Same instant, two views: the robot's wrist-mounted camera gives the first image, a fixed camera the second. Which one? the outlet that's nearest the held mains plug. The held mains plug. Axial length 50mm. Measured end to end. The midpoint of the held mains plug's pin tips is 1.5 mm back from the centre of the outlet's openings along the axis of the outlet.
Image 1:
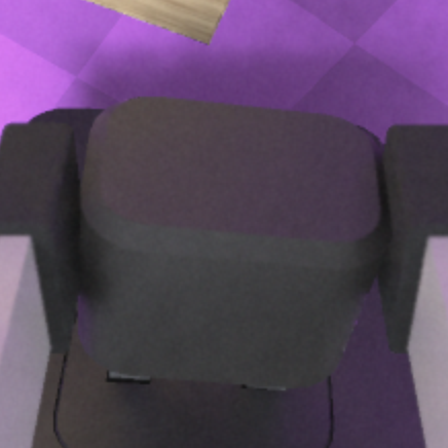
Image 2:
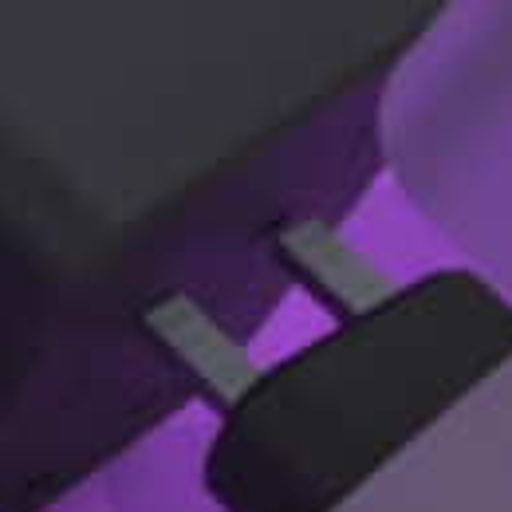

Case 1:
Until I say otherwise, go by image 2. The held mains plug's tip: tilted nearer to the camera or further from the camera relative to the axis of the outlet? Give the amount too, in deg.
Further, 8 degrees

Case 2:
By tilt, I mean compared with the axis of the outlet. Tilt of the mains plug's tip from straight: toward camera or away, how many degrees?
Away, 8°

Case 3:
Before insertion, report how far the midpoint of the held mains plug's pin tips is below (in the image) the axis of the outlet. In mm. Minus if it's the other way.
-1

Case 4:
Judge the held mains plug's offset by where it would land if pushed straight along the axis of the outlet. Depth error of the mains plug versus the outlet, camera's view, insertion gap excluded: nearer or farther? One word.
nearer

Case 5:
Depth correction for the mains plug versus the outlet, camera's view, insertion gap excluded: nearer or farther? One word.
farther
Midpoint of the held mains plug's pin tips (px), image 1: (198,374)
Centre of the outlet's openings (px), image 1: (196,374)
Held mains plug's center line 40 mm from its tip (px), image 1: (231,216)
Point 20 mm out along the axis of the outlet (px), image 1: (199,292)
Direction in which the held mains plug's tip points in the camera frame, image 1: [-0.14, 0.64, 0.76]
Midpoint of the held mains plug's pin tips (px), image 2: (223,272)
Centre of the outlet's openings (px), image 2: (212,268)
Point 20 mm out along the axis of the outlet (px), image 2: (328,378)
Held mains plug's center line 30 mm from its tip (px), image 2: (396,439)
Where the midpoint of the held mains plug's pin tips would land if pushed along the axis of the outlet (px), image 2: (214,264)
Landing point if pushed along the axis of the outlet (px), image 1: (198,380)

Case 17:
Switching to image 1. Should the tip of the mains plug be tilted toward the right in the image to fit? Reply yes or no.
yes
